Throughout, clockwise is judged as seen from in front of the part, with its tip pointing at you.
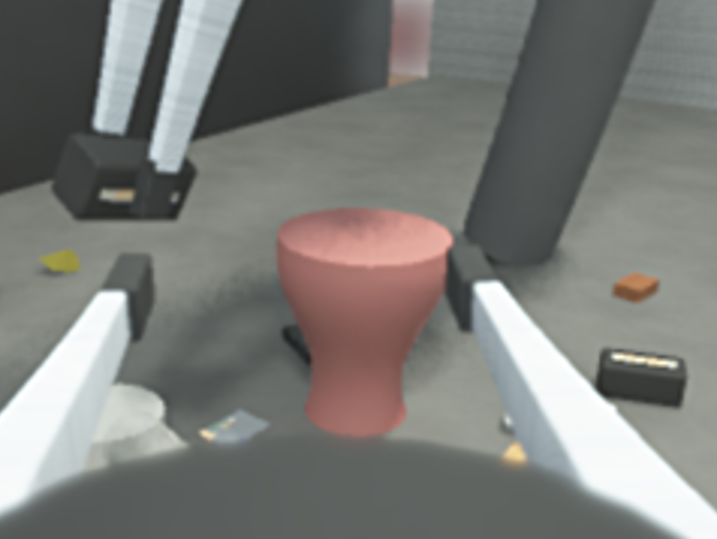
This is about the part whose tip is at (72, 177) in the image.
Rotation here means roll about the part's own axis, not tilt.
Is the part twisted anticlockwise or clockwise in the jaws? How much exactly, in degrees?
Clockwise, 13°

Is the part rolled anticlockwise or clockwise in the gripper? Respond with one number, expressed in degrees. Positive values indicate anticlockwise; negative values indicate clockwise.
-13
